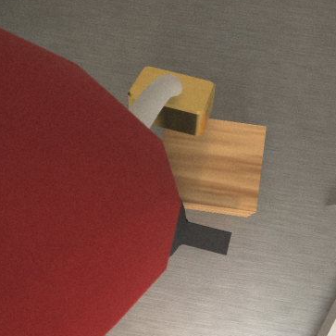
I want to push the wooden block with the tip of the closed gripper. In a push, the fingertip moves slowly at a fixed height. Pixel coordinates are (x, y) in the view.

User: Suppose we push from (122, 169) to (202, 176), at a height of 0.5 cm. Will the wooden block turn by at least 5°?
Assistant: No.
